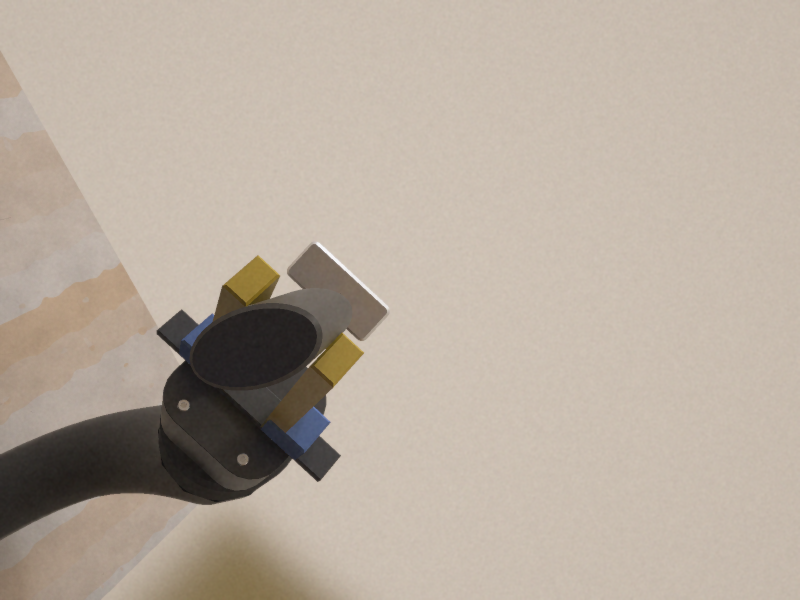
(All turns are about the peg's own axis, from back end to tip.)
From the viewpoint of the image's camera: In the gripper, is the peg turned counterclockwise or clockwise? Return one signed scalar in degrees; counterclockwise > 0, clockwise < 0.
-31

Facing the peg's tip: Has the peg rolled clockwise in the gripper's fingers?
yes

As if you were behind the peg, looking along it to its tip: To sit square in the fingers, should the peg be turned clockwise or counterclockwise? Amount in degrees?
31° clockwise

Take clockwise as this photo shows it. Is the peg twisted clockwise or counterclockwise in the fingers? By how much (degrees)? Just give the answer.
31° clockwise
